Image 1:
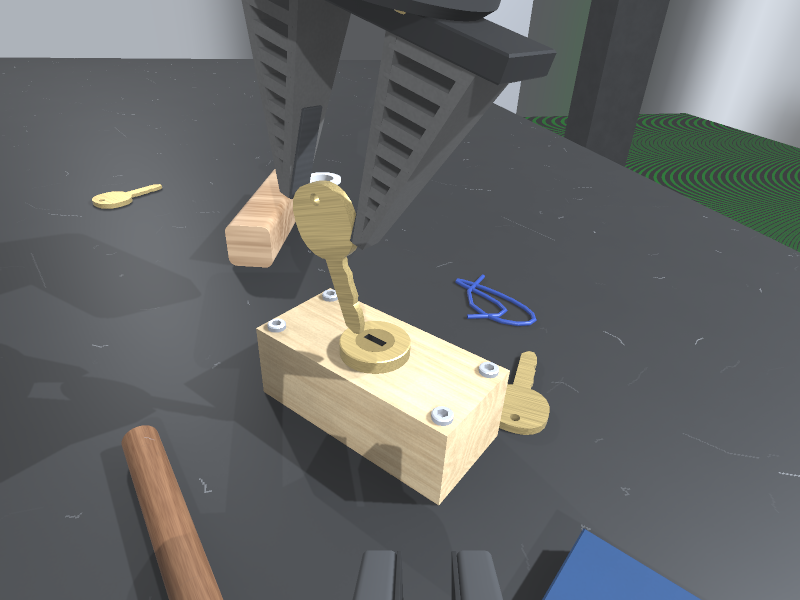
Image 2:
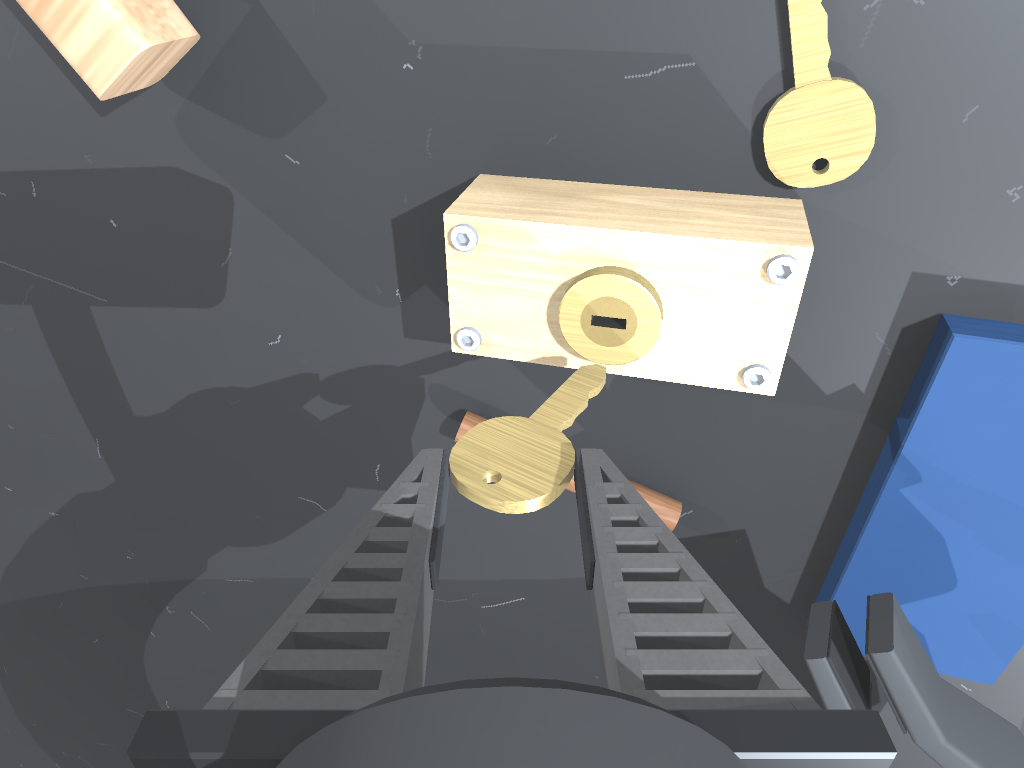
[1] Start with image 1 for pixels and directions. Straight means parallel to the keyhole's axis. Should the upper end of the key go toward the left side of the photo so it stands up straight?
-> No

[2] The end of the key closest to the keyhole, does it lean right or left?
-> It leans right.

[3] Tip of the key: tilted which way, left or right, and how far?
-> 16° to the right

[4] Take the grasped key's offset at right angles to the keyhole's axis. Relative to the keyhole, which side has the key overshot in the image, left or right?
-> Left

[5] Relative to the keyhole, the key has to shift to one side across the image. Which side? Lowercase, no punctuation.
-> right

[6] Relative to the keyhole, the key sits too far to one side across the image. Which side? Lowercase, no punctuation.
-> left

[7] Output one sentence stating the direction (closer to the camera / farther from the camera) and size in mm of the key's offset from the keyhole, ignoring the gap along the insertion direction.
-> The key is 7 mm closer to the camera.

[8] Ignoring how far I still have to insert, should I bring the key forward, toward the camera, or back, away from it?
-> I should bring it back.

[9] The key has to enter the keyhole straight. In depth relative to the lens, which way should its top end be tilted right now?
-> Toward the lens

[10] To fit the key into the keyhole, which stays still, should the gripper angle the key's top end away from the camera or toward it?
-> Angle the top end 11 degrees toward the camera.

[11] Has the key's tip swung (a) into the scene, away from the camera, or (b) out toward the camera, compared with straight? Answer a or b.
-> b
